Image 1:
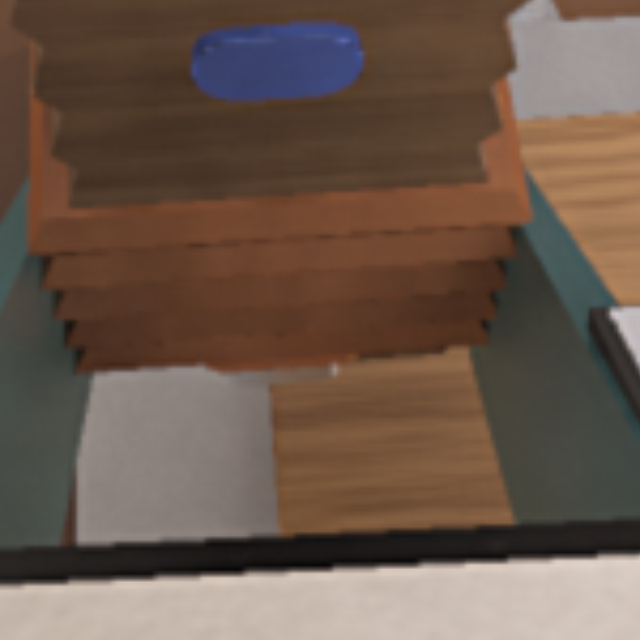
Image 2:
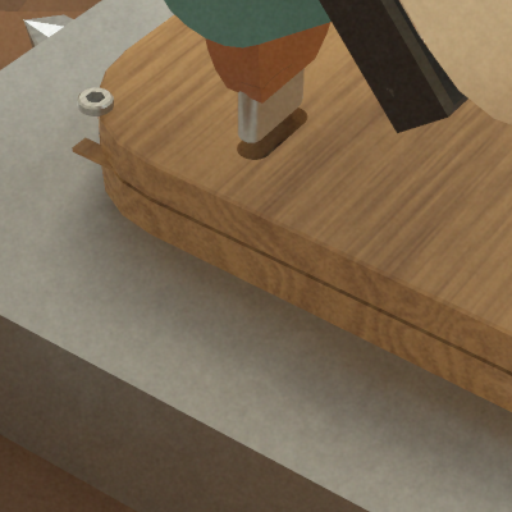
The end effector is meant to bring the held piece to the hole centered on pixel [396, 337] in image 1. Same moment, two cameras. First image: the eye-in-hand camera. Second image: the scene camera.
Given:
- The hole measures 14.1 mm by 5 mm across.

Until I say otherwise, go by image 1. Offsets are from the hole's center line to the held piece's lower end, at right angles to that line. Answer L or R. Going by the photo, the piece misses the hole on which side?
L
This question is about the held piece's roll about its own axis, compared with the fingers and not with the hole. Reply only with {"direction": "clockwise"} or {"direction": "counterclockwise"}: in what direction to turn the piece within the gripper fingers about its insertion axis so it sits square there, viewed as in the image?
{"direction": "clockwise"}
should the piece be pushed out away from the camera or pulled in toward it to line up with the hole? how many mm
pushed out away from the camera, 11.3 mm
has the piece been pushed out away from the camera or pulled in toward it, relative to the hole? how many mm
pulled in toward the camera, 11.3 mm
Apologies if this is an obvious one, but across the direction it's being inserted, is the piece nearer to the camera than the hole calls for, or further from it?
nearer
